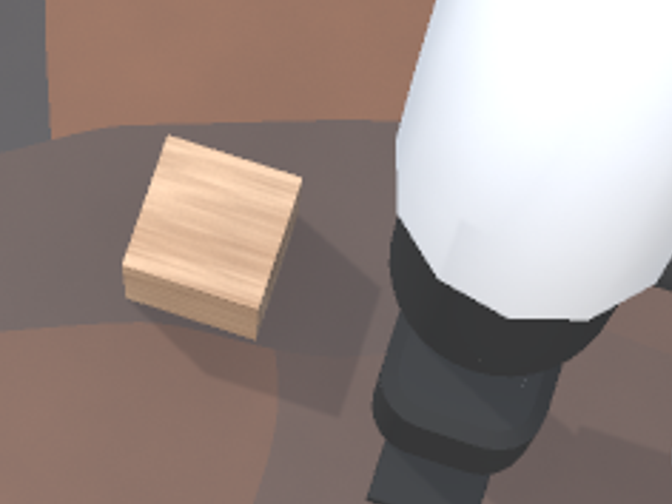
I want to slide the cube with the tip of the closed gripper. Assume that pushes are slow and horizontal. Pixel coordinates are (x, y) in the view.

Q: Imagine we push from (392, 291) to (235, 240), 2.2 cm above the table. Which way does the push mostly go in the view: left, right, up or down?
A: left

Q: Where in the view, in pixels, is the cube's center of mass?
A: (212, 239)

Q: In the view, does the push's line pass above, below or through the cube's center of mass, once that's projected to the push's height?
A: Through it

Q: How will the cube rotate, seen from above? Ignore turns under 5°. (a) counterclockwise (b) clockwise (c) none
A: c
